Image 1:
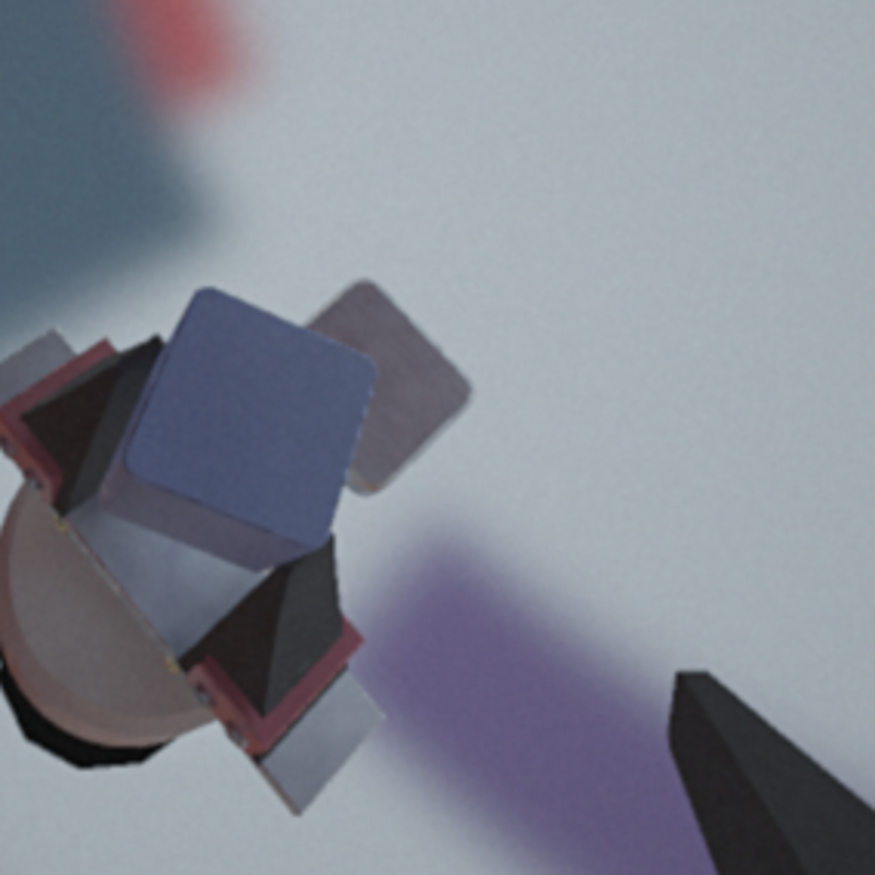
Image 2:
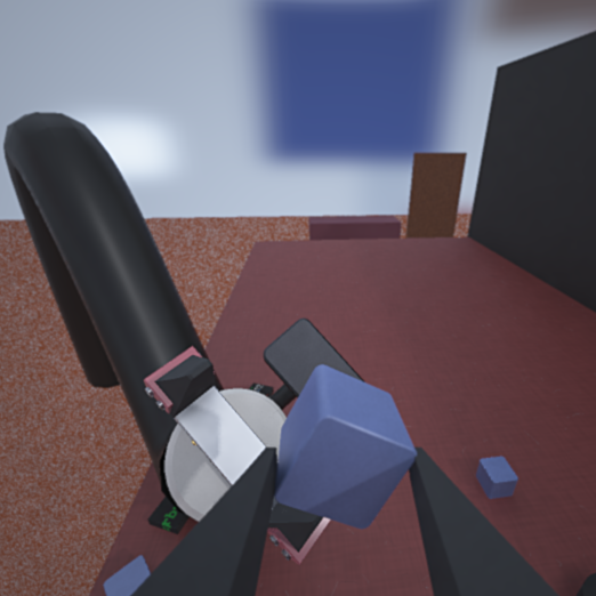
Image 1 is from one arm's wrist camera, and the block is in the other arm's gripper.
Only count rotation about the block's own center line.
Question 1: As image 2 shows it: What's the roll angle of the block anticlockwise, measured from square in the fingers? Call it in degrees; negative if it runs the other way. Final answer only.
-29
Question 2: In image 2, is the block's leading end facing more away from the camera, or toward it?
Away
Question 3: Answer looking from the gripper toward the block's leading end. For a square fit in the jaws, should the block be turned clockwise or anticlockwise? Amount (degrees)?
29° anticlockwise
